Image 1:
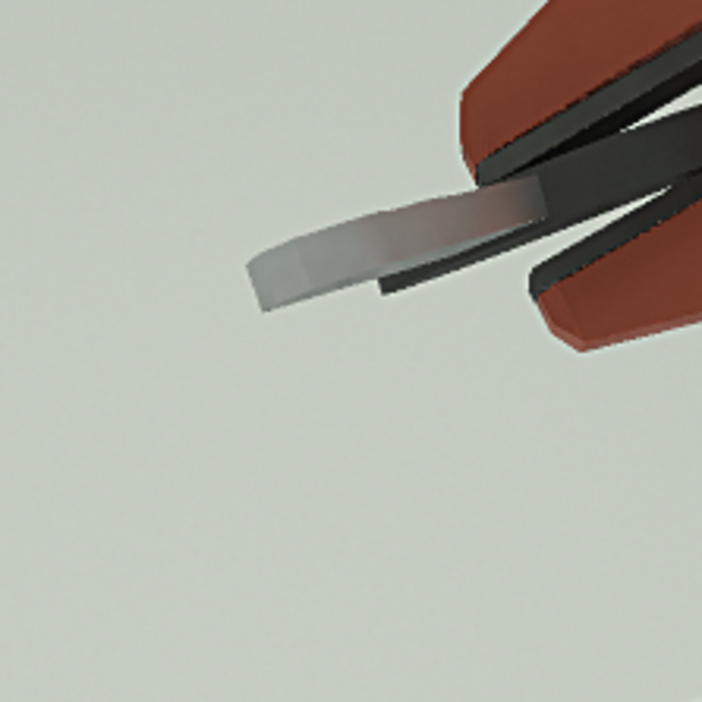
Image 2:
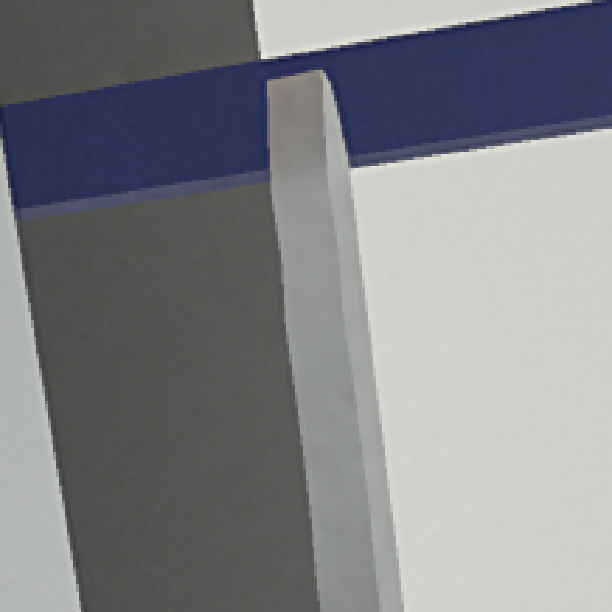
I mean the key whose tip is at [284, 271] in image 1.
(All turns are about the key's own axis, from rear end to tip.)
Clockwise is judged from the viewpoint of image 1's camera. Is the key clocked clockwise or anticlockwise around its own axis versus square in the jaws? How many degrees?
Clockwise, 10°
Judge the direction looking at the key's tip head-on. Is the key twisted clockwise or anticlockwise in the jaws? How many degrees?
Clockwise, 10°
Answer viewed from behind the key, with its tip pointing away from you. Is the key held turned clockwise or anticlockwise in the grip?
Anticlockwise
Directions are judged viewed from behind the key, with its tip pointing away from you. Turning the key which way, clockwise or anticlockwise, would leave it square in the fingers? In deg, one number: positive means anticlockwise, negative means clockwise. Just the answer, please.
-10
